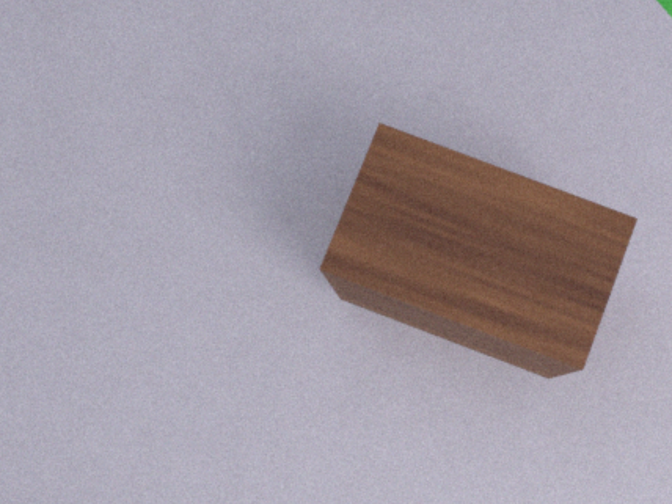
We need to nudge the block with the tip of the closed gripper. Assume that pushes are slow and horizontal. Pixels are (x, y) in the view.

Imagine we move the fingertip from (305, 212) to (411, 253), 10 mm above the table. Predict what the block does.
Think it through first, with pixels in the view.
In the view, it goes mostly right.
The center of mass is at (472, 263). Projected to the push's height, it's at (469, 272).
The push's line passes through the center of mass.
Pushing right, through the center of mass, slides it with almost no turn.
Answer: It slides along with almost no turn.
